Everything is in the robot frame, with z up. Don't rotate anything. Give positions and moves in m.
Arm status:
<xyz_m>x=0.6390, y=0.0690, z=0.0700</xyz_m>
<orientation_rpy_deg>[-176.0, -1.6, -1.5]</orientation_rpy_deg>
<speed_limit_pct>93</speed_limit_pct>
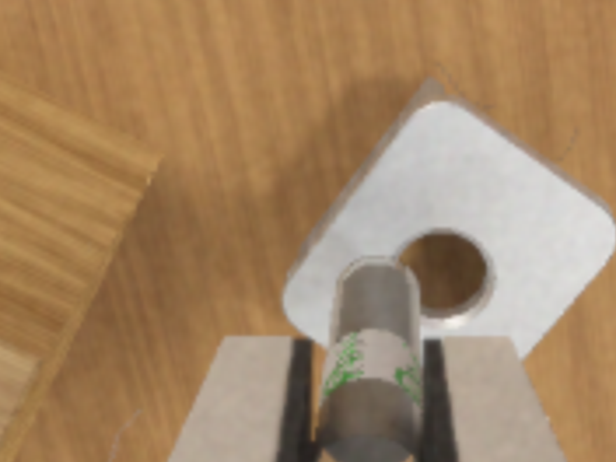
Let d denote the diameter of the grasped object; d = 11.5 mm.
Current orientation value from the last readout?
[-176.0, -1.6, -1.5]
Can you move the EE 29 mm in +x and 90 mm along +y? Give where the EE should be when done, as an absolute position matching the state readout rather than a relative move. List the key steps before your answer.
Now at x=0.6390, y=0.0690, z=0.0700
Move by x=0.0290, y=0.0900, z=0.0000
x: 0.6390 + 0.0290 = 0.6680
y: 0.0690 + 0.0900 = 0.1590
z: 0.0700 + 0.0000 = 0.0700
=> x=0.6680, y=0.1590, z=0.0700
